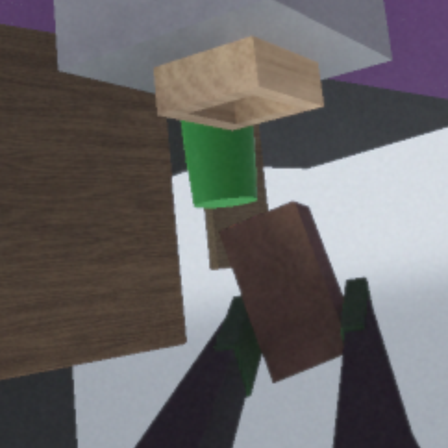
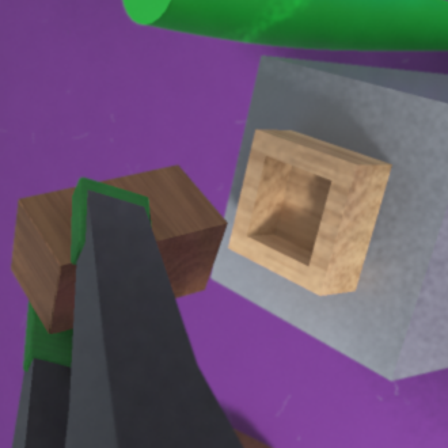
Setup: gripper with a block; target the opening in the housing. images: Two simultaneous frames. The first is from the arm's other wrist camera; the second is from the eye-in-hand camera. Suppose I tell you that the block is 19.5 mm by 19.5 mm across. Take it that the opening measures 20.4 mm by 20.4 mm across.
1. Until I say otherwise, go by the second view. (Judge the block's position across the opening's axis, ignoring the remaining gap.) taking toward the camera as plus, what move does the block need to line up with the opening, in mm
+1.0 mm

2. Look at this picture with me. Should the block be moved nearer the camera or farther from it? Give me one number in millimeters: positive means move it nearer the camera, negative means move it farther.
+1.0 mm

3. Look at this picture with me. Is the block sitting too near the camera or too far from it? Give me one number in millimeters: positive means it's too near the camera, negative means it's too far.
-1.0 mm

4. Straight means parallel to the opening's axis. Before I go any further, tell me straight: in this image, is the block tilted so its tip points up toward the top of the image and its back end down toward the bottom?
Yes

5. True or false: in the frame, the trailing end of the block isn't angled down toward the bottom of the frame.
False

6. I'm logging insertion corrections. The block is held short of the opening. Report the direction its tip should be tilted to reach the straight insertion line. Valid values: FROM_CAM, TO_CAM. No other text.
FROM_CAM

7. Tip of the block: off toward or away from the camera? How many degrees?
Toward, 10°

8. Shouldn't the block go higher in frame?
Yes

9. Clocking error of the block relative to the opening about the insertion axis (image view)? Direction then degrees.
CW 20 deg

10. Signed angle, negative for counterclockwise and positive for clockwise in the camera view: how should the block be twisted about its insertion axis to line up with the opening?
-20°
